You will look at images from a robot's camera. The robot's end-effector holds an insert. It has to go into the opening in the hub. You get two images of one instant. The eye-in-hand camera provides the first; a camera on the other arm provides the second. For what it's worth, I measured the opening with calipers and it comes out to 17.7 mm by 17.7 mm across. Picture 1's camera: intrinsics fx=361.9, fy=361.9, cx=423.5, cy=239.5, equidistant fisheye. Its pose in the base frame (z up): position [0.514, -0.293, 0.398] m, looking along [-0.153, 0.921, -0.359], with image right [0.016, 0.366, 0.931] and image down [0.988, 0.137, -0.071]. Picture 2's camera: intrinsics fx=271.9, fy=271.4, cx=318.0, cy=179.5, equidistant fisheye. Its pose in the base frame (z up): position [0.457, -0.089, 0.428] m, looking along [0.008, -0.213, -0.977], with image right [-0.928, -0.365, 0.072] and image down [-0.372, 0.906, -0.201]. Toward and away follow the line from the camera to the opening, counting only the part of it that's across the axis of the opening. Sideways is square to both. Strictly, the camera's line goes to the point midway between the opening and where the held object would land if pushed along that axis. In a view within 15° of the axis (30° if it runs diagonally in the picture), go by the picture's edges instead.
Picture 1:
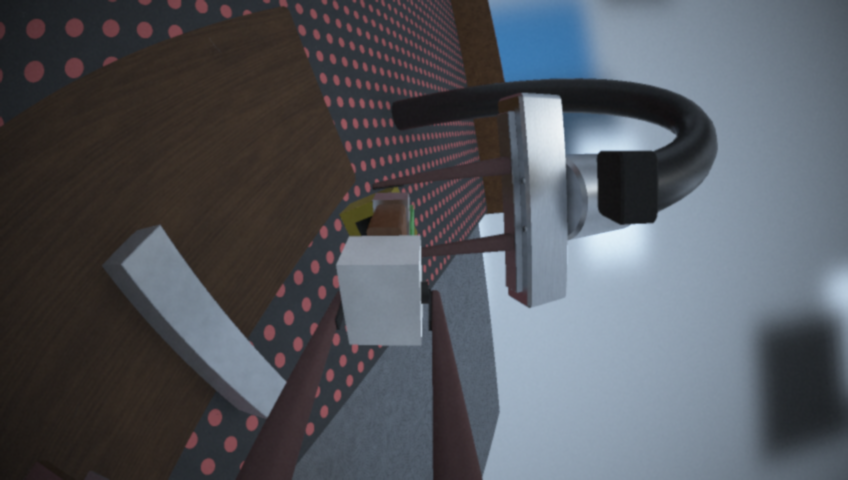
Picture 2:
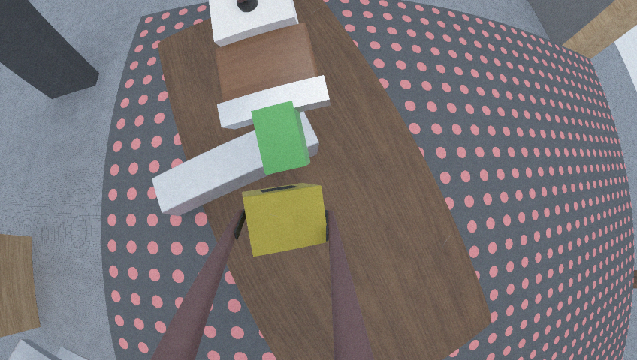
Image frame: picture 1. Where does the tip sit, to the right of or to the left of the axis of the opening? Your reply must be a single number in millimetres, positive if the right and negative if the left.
9.6
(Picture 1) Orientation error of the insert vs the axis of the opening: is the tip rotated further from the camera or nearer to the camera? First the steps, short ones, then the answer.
If it were straight, the insert would be seen about 19° from end-on
It's seen about 23° from end-on
Its back end leans 23 - 19 = 4° further from the camera, so its tip points nearer to the camera
Final answer: Nearer
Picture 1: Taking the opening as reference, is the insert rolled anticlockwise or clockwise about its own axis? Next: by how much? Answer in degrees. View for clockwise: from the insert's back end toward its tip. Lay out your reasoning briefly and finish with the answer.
Across its tip, its midline runs from (383, 219) to (413, 219)
Matched to the opening, that would run from (385, 224) to (412, 213)
So it's rolled about 21° clockwise
Final answer: Clockwise, 21 degrees
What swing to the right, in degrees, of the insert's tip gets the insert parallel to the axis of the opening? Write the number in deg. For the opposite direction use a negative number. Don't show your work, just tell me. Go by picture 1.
5
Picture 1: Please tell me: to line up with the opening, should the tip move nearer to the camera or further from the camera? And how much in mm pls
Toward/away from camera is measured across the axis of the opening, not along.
Further, 16.7 mm
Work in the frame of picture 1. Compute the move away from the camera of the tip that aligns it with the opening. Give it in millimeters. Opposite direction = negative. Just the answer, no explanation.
16.7
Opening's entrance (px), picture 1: (373, 230)
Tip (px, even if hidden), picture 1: (398, 219)
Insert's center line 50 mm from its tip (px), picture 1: (389, 262)
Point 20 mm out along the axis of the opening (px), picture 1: (367, 242)
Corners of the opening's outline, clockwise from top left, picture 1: (354, 222), (381, 212), (393, 238), (367, 248)
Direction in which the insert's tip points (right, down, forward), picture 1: [0.01, -0.43, 0.90]
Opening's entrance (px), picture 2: (278, 188)
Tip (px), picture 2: (289, 168)
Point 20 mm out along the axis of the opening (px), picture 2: (273, 149)
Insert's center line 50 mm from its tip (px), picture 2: (265, 60)
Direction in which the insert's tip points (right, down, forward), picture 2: [0.22, 0.97, 0.11]
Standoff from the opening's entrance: 9.3 mm
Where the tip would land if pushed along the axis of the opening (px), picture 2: (292, 190)
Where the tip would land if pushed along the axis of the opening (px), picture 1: (400, 214)
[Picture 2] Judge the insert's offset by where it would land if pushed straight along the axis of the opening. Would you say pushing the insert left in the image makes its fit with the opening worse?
No
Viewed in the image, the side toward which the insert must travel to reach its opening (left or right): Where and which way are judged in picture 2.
Left
